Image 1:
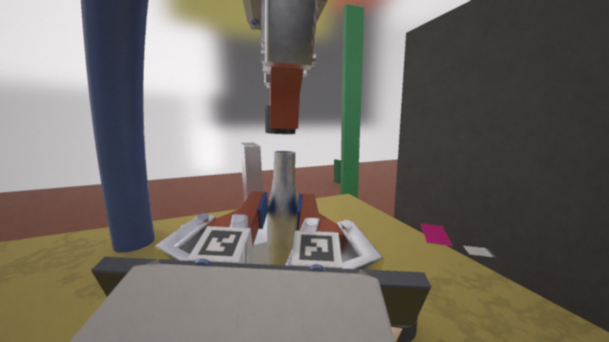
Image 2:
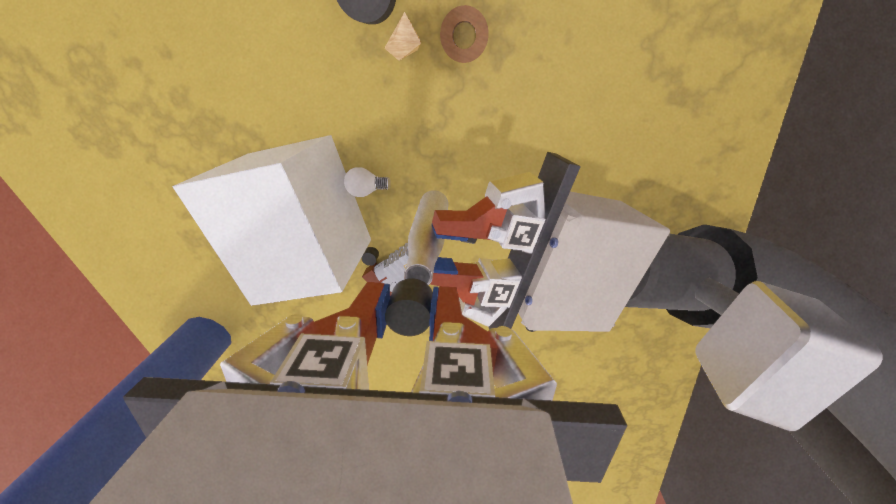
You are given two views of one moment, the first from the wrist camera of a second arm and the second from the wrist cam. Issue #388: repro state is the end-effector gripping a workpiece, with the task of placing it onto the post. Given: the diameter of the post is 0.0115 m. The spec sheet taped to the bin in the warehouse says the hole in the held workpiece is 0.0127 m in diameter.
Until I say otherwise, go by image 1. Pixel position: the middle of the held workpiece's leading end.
[280, 133]

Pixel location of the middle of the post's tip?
[284, 151]

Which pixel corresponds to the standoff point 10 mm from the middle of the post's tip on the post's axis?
[285, 132]

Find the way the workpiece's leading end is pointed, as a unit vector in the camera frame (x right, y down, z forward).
[-0.04, 0.98, 0.21]

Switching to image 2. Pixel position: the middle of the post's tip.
[418, 276]

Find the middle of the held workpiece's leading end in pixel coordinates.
[412, 295]

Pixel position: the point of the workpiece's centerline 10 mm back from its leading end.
[409, 312]

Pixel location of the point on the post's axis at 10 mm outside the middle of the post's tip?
[414, 291]

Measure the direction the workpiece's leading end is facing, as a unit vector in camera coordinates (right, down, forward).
[0.02, -0.46, 0.89]

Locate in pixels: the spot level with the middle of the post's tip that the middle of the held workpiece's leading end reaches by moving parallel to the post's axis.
[416, 281]

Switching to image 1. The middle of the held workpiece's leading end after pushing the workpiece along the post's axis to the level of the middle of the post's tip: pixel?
[280, 151]

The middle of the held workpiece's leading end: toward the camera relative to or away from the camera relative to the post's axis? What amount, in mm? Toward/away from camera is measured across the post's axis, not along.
Away, 1 mm

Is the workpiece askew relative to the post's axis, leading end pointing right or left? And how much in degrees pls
0°

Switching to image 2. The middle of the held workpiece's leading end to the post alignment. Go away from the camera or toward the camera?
Toward

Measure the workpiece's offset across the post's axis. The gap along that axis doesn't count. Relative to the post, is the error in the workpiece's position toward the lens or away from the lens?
Away from the lens
